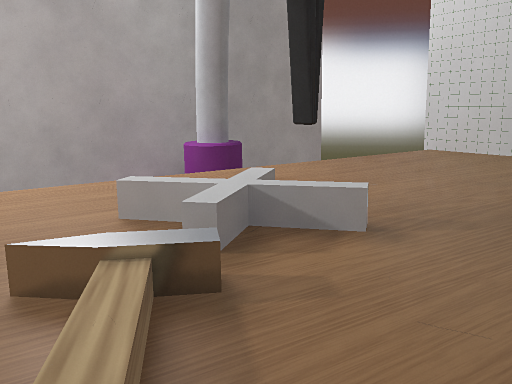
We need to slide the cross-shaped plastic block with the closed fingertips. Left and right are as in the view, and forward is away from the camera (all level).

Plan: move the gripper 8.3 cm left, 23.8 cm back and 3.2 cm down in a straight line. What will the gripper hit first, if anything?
Nothing
